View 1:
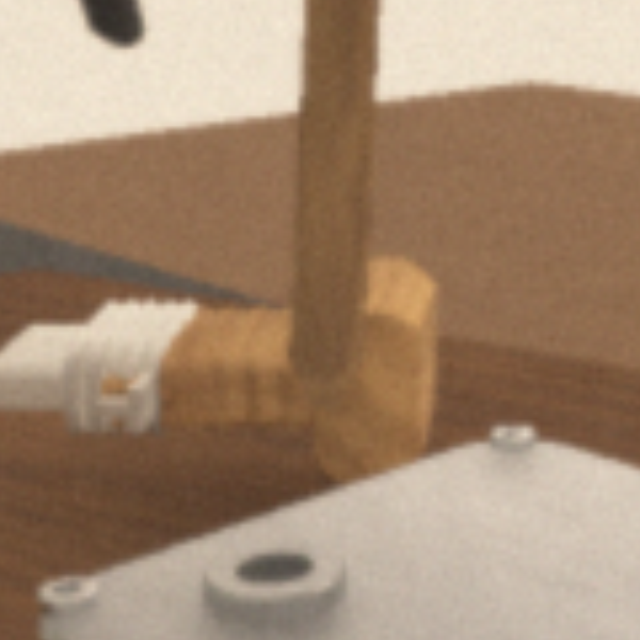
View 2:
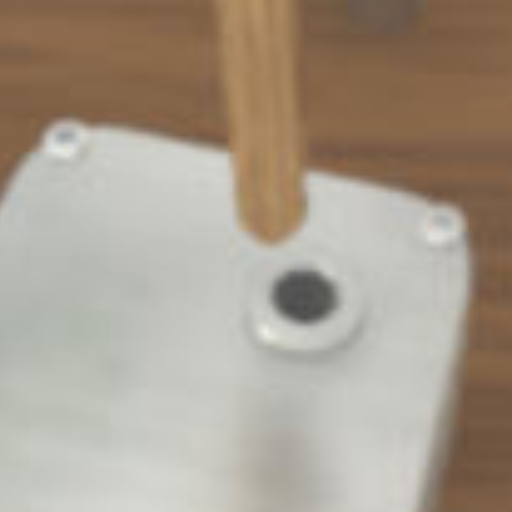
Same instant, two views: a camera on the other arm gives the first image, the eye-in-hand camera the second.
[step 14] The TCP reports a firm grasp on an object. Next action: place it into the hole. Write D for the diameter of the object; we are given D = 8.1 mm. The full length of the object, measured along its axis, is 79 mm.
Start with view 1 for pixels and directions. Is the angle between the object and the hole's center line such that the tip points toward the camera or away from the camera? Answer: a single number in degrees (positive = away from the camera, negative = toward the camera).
-1
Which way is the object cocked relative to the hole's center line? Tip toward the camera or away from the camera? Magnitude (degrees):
1 degree toward
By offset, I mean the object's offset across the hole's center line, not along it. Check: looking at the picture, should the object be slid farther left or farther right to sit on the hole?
Farther left
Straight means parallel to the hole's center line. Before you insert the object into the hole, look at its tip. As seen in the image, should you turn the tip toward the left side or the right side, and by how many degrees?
The right side, 3 degrees
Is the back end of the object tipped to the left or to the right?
right
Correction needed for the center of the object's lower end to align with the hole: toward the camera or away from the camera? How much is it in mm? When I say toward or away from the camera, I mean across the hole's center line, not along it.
1.0 mm toward
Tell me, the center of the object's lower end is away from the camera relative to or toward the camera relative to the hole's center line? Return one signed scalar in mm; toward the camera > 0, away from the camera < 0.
-1.0
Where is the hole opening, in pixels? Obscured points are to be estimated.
[274, 566]
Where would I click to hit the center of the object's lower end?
[324, 402]
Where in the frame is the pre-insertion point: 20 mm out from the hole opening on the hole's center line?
[270, 388]
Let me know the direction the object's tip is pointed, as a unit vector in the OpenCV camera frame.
[-0.06, 0.99, 0.09]
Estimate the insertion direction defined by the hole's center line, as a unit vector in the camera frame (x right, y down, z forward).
[0.00, 0.99, 0.11]
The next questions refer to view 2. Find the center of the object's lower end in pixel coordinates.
[273, 234]
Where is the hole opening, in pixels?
[305, 294]
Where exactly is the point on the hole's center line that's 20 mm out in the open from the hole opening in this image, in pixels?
[307, 193]
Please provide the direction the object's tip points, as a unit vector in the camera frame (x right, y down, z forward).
[0.02, 0.73, 0.68]
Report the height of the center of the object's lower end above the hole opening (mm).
17.8
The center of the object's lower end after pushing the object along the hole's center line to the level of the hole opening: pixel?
[272, 323]
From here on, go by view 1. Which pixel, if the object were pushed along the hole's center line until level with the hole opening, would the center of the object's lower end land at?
[327, 559]
